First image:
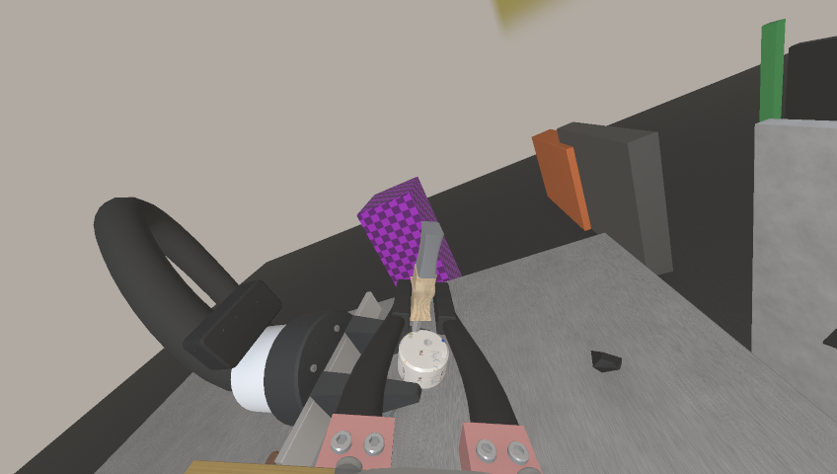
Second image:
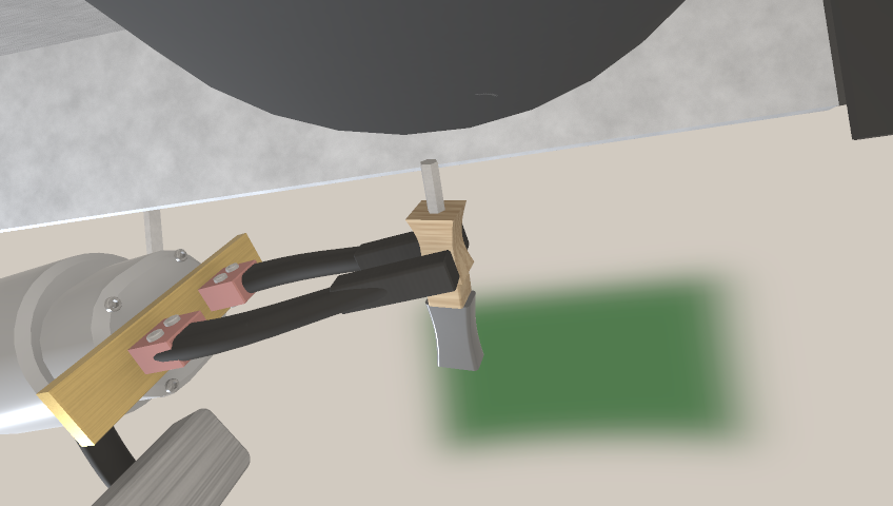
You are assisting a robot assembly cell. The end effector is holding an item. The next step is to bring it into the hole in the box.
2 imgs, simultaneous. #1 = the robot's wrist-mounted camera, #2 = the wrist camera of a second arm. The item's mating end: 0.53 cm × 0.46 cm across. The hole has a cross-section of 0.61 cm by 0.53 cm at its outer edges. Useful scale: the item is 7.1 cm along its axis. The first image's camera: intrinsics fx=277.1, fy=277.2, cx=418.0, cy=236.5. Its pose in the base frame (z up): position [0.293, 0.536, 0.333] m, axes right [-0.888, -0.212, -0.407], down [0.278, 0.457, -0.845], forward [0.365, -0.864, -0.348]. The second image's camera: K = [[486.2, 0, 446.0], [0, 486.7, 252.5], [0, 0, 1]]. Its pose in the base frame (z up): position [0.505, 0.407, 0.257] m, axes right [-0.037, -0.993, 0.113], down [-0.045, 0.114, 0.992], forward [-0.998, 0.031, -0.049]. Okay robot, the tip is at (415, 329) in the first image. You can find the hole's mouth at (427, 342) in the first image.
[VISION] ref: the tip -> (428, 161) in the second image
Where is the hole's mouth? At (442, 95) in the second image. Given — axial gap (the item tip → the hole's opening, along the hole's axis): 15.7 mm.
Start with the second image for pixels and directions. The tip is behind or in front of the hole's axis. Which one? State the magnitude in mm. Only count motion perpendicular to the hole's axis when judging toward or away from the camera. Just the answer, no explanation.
In front, 8.2 mm
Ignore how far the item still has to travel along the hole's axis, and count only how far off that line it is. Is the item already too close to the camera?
Yes
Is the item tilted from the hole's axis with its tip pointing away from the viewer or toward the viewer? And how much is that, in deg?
Toward, 2 degrees
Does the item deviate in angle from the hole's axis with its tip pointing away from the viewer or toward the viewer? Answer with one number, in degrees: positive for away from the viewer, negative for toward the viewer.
-2
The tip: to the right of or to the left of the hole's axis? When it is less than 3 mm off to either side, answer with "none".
Left
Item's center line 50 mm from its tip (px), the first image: (426, 262)
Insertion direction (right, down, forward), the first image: [-0.08, 0.87, 0.48]
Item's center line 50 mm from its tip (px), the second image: (452, 309)
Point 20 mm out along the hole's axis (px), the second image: (450, 165)
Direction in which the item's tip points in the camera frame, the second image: [-0.14, -0.87, -0.48]
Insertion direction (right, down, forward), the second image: [-0.12, -0.89, -0.45]
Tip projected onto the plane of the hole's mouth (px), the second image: (420, 103)
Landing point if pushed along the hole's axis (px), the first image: (413, 346)
